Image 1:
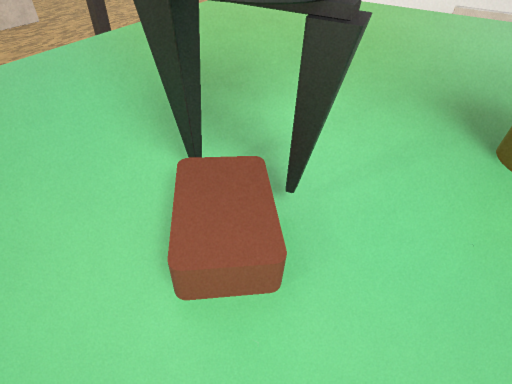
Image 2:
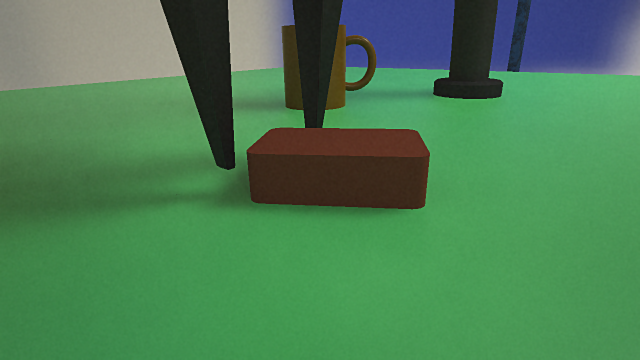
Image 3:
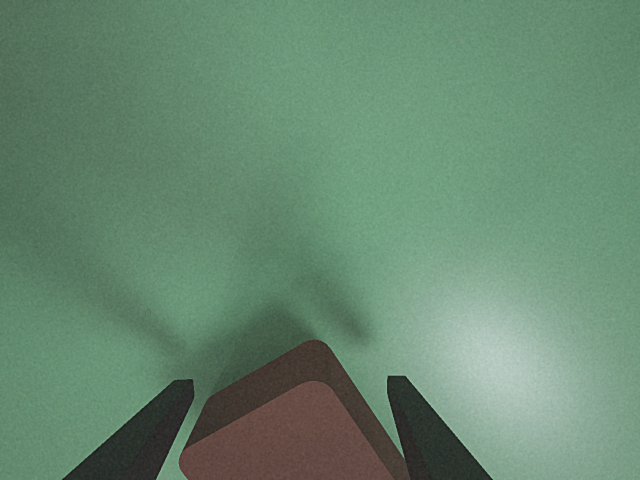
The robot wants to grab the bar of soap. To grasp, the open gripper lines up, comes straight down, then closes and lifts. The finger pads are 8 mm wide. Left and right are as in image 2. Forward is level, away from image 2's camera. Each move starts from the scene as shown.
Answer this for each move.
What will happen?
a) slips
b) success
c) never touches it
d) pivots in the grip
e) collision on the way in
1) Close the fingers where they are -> a
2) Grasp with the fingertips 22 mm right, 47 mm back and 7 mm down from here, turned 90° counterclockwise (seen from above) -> e
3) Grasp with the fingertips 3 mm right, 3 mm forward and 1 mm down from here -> a
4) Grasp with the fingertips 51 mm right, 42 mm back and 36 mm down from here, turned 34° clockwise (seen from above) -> e
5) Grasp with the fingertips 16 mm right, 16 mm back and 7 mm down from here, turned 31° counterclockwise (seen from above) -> b
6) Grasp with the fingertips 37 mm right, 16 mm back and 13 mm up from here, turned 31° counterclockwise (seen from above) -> c
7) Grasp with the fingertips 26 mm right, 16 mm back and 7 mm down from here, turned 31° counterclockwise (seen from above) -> b
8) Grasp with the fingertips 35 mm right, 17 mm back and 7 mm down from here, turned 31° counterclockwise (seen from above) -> b
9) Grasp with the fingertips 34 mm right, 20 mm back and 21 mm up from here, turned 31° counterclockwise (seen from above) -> c
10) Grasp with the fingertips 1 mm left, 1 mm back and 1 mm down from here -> a
